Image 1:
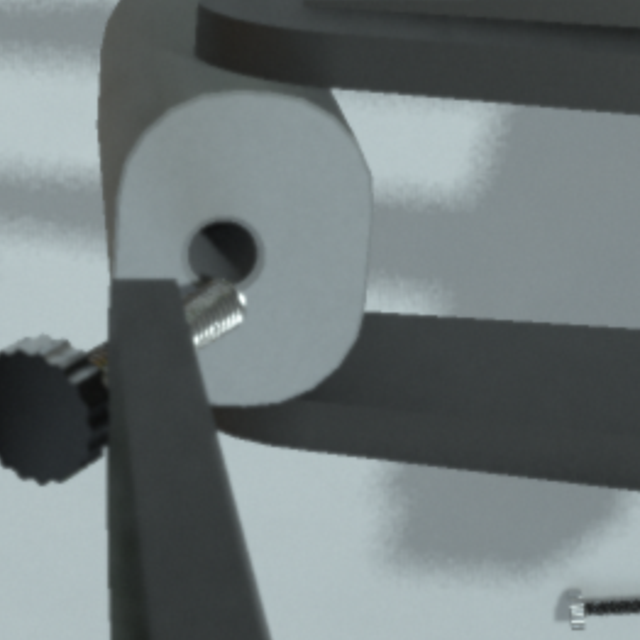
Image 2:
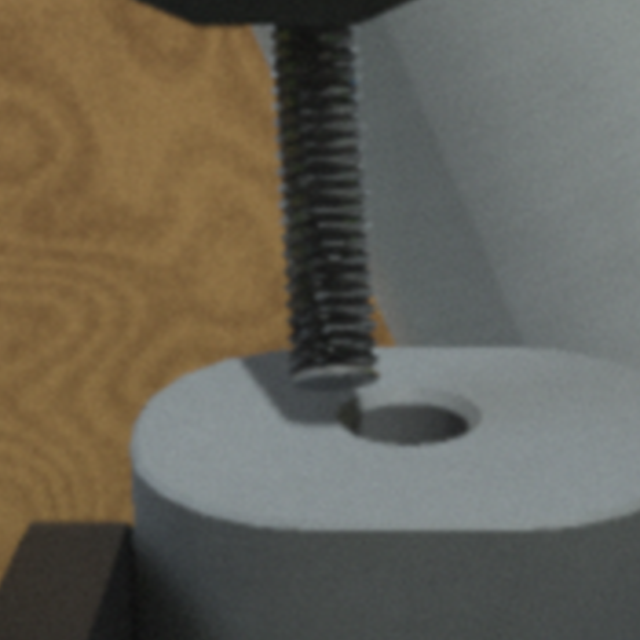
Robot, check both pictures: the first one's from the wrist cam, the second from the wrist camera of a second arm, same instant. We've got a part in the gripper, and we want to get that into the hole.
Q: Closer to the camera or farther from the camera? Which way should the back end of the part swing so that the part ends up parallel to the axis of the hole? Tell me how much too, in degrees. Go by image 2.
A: 34 degrees closer

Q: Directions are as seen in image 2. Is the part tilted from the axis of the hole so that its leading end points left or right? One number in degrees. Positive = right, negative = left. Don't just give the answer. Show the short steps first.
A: Leading end at (335, 382)
10 mm back along its center line: (320, 157)
If it were straight, that would be at (332, 161)
The difference has a component of 13.7 px left
At about 23.48 px/mm, that's 13.7 / 23.48 = 0.6 mm
Its back end leans asin(0.6 / 10) = 3° that way, so its leading end points right
=> 3

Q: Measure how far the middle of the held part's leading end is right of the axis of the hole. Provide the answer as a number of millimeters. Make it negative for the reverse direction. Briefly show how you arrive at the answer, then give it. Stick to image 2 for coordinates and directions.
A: Leading end at (335, 382), hole at (409, 415)
Gap along the axis ≈ 1.7 mm
Pushed straight in, it lands at (335, 417)
Its miss has a component of 73.4 px left
Scale that way ≈ 23.11 px/mm
Offset = 73.4 / 23.11 = 3.2 mm
=> -3.2
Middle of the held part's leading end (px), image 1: (224, 303)
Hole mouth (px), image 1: (223, 256)
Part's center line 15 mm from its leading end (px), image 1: (114, 368)
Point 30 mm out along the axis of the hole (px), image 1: (258, 397)
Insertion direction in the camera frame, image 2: [0.00, 0.90, 0.44]
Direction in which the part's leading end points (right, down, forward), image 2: [0.07, 0.99, -0.14]
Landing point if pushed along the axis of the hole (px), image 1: (223, 297)

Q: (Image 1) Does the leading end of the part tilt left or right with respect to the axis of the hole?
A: Right

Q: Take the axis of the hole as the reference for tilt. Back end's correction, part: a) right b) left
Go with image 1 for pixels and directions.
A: a
